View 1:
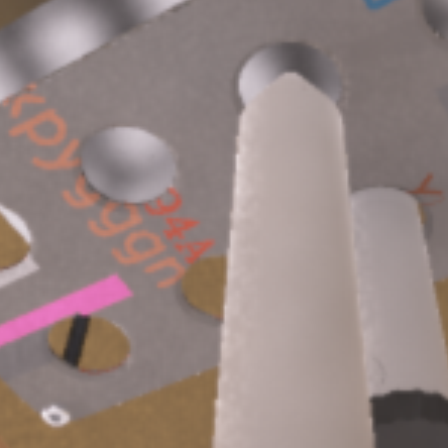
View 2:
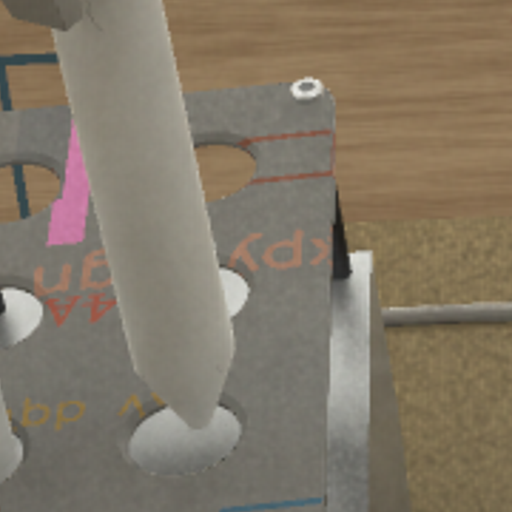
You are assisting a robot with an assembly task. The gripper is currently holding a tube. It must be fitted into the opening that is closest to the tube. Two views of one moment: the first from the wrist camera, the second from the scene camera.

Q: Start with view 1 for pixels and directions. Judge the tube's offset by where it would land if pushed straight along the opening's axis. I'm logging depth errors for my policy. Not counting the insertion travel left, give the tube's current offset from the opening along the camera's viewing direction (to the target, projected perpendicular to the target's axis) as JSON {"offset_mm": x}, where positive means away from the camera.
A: {"offset_mm": -4.2}
